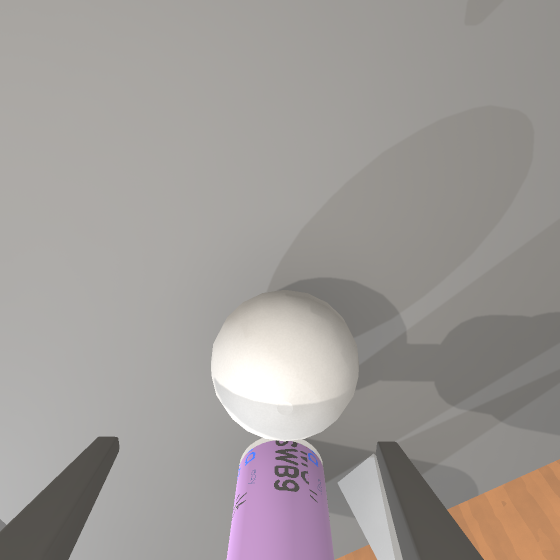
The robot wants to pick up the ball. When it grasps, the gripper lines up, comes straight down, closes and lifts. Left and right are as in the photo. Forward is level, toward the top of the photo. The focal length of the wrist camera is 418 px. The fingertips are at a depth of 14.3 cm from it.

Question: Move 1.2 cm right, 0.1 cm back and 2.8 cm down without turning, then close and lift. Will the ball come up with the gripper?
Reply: No

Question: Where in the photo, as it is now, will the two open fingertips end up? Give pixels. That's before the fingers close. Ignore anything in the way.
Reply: (175, 397) and (392, 401)

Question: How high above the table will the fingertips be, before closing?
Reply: 6.6 cm

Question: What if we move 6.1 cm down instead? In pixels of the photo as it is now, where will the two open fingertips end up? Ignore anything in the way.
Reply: (166, 354) and (349, 357)

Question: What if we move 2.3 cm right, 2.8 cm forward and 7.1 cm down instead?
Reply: (213, 292) and (397, 295)

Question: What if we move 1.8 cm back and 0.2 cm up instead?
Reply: (122, 488) and (373, 492)

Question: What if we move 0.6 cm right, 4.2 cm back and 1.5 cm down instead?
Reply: (161, 500) and (375, 504)
